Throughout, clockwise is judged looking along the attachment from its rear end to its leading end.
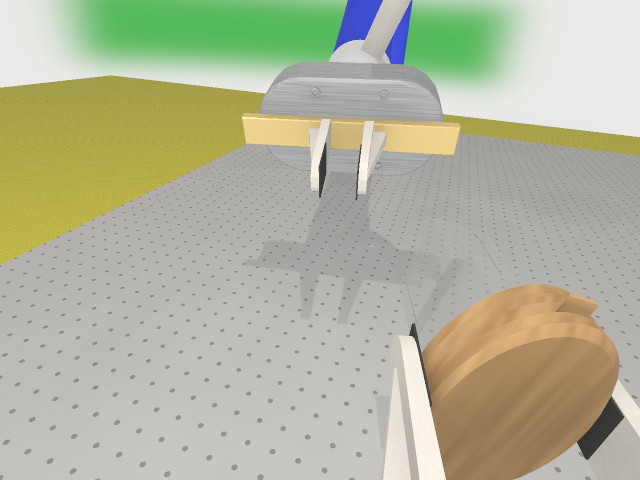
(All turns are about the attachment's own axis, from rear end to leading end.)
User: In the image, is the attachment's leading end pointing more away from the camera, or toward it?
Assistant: Away
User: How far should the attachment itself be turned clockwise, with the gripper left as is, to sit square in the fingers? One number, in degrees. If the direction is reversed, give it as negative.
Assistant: -15
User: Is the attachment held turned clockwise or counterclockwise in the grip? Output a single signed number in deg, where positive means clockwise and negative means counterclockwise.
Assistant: 15
